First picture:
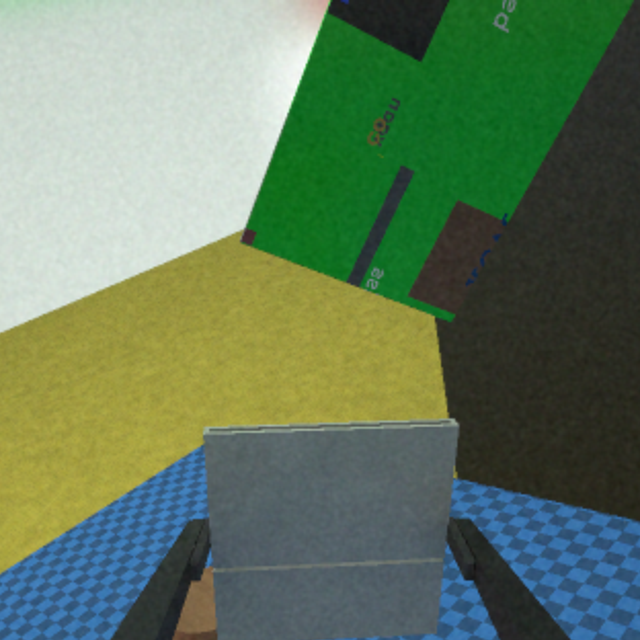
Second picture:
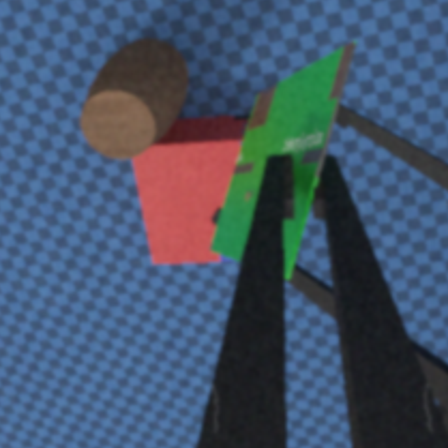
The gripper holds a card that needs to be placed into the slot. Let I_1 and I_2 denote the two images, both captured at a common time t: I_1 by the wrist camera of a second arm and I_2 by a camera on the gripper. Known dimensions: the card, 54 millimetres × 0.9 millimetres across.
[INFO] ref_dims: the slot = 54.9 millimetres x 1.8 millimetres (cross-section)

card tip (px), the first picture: (351, 284)
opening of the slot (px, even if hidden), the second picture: (264, 179)
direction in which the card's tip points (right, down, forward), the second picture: [-0.27, 0.13, 0.96]
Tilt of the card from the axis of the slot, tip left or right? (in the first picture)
left
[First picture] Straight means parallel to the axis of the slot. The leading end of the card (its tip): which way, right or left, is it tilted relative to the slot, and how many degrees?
Left, 23.8°
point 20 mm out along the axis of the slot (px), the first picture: (333, 339)
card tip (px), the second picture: (234, 171)
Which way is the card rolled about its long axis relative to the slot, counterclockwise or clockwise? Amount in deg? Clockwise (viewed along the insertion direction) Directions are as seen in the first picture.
counterclockwise, 7.3°
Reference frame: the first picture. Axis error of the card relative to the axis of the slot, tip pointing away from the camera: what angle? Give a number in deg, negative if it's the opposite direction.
3.8
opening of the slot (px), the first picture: (331, 426)
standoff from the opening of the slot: 29 mm
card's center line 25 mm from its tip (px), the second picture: (253, 167)
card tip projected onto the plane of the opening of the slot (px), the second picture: (239, 150)
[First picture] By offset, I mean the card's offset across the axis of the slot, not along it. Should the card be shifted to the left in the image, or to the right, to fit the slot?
It should be shifted to the left.
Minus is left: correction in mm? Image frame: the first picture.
-4 mm
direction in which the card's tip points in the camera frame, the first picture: [-0.39, 0.78, 0.49]
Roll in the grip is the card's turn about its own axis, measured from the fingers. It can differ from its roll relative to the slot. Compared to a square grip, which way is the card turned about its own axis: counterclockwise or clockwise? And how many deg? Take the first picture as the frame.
clockwise, 17.9°
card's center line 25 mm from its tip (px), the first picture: (403, 174)
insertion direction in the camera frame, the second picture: [0.02, -0.17, 0.98]
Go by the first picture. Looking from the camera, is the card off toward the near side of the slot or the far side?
Far side
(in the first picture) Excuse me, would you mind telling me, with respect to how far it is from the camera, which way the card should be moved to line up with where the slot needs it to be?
Nearer the camera
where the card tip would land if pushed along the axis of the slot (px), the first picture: (347, 404)
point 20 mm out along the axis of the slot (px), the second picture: (263, 195)
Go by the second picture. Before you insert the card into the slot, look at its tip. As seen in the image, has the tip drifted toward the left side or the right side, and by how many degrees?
The left side, 13.6 degrees
